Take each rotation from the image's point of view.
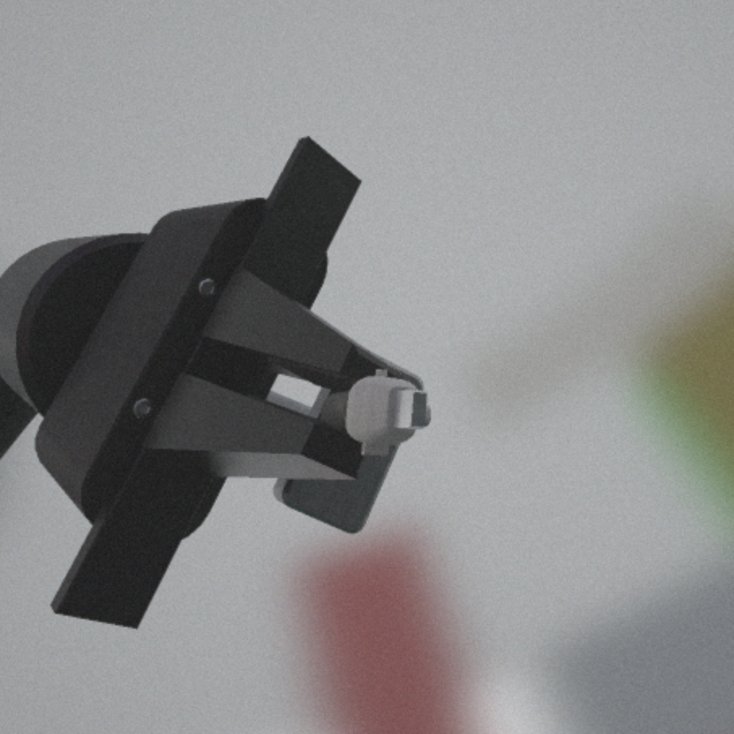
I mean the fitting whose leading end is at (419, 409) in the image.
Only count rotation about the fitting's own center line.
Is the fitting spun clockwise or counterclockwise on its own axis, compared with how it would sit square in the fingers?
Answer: counterclockwise
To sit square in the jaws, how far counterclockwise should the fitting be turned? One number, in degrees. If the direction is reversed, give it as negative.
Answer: -19
